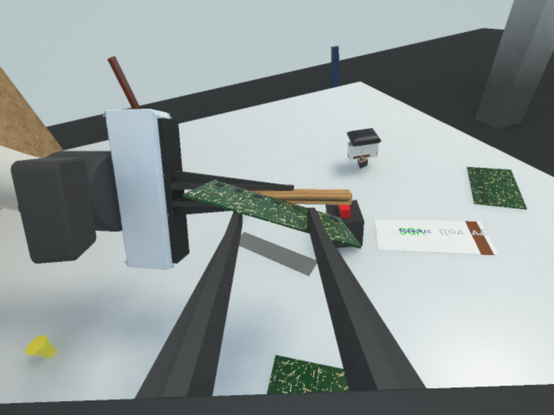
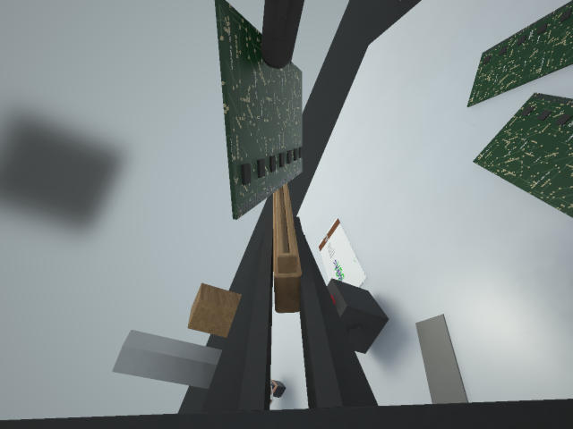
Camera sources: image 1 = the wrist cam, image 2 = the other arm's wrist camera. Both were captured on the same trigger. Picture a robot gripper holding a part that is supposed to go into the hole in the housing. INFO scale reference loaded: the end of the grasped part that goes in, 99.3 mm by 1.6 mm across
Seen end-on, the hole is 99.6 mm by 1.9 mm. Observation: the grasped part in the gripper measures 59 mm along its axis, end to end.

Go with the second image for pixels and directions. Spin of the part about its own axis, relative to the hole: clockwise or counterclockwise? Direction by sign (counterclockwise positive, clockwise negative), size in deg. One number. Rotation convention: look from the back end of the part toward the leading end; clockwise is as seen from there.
-18

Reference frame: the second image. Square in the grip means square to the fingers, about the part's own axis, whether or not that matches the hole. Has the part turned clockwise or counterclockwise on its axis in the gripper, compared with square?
clockwise

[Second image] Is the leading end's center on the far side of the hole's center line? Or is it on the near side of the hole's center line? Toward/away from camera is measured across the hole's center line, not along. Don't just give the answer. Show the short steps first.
The second image: leading end at (279, 187), hole at (282, 197)
The first image: leading end at (277, 199), hole at (282, 199)
Let g be the gap along the axis, d the offset away from the second image's camera, and s the offset to the right in the second image
s ≈ -1.2 mm
In the second image it looks 5.0 mm out along the axis: 0.93 g + 0.37 d = 5.0
In the first image it looks -2.9 mm across the axis (right is positive): 0.81 d + 0.58 s = -2.9
Solving: g = 6.5 mm, d = -2.7 mm
Answer: near side

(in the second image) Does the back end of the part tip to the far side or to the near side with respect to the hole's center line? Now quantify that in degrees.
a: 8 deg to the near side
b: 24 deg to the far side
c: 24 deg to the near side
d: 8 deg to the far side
d
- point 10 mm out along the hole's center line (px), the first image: (280, 202)
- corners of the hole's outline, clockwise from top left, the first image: (223, 197), (344, 199), (344, 201), (224, 200)
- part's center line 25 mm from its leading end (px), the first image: (275, 207)
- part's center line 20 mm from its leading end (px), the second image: (278, 145)
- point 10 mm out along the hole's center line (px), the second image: (281, 178)
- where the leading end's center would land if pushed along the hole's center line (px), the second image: (279, 199)
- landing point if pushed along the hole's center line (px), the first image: (278, 198)

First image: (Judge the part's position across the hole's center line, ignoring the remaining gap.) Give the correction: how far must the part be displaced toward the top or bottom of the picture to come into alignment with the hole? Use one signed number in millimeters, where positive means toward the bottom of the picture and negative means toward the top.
+1.2 mm

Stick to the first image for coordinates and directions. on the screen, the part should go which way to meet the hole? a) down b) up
a
